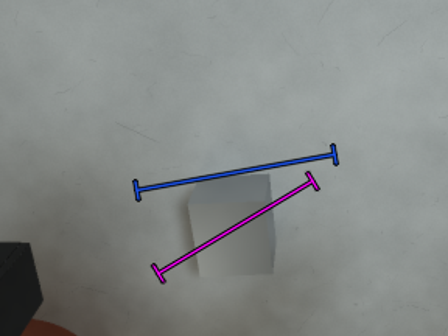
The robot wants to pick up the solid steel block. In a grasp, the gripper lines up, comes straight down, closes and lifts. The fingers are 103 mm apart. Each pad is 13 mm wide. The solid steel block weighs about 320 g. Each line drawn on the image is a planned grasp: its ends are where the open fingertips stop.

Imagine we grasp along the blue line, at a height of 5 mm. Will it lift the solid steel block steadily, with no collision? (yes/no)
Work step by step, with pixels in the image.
Open fingertips: (136, 190) and (334, 154)
Way in: clear.
The fingers overlap it by 22 mm from their tips.
They meet a corner or a slope.
That's too steep for friction to hold.
Answer: no
